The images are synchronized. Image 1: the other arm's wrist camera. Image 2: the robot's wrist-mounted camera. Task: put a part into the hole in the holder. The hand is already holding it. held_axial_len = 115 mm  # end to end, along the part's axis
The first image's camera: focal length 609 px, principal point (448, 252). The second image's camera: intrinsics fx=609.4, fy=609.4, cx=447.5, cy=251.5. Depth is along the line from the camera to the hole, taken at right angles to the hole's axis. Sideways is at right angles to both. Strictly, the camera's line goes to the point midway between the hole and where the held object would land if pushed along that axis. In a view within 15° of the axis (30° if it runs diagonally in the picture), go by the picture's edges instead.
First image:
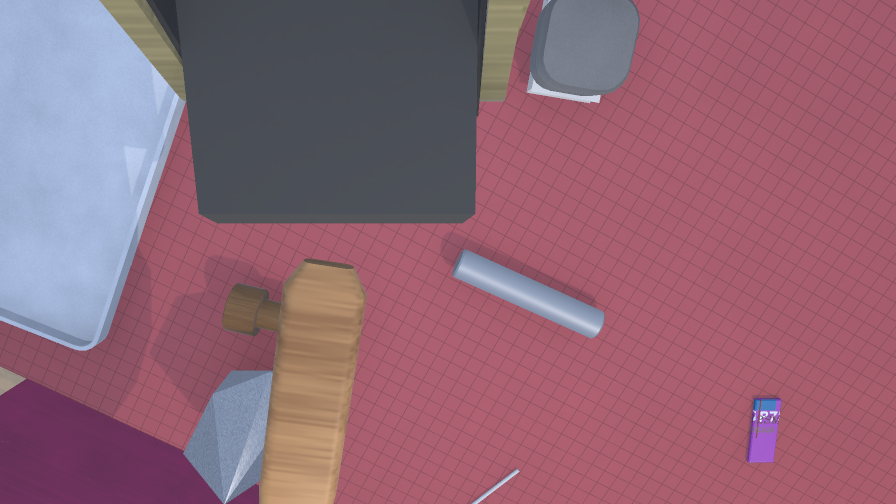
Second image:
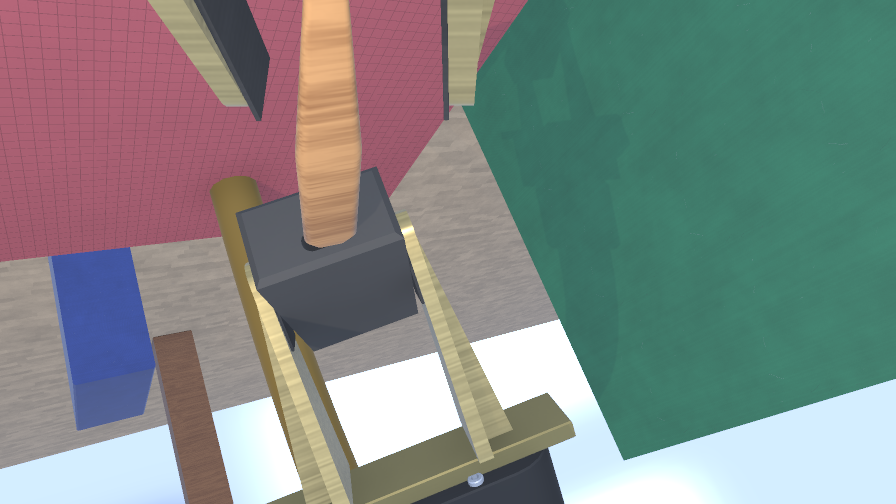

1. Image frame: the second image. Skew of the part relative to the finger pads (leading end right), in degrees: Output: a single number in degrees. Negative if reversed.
-10

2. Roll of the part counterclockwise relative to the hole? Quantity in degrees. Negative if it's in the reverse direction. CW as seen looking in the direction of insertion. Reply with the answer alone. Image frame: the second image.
-3

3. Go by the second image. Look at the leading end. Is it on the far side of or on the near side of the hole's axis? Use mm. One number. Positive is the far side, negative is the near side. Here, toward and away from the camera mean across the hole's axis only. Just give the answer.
-4.6

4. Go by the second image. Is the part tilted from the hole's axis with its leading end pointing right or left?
left

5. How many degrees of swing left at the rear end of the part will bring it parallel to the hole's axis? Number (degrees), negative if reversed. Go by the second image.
10

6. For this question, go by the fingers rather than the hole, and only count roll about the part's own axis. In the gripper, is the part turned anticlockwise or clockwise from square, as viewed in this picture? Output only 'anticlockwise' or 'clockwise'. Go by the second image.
anticlockwise

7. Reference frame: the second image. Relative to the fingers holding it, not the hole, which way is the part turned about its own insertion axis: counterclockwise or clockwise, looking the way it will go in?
Counterclockwise
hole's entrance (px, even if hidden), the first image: (335, 215)
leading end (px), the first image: (329, 263)
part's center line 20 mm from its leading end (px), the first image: (311, 389)
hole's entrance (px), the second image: (328, 235)
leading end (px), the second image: (330, 240)
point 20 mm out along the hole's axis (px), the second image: (311, 197)
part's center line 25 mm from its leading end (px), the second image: (329, 185)
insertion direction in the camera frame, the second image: [0.01, 0.38, 0.93]
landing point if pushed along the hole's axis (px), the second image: (335, 250)
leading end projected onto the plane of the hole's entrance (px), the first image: (326, 222)

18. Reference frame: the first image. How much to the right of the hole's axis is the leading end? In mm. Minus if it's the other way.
-1.2
